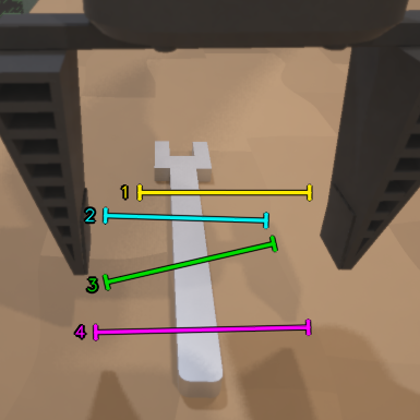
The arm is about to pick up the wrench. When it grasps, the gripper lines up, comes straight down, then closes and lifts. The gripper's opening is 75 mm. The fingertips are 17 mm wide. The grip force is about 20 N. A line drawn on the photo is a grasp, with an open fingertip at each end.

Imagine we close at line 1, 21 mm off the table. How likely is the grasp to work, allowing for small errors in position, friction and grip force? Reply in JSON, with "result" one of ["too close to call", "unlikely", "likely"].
{"result": "unlikely"}
